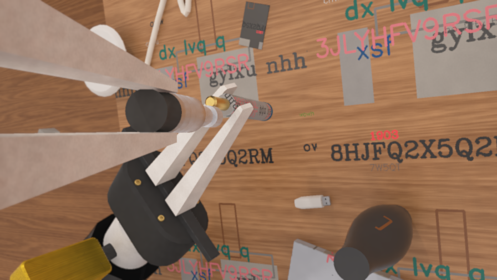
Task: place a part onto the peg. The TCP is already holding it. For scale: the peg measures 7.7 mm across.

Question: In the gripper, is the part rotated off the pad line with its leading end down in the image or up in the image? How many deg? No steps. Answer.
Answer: 0°

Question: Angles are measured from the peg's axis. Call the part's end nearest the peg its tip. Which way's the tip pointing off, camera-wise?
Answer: Away from the camera.

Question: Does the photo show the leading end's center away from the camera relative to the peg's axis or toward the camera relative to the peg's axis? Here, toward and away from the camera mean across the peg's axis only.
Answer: toward

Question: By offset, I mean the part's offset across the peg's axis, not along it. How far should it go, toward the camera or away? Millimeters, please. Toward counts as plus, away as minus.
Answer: -5 mm
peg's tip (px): (210, 102)
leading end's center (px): (213, 116)
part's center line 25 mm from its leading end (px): (199, 115)
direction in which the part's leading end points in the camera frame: [0.20, -0.03, 0.98]
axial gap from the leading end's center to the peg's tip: 3 mm
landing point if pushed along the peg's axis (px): (215, 117)
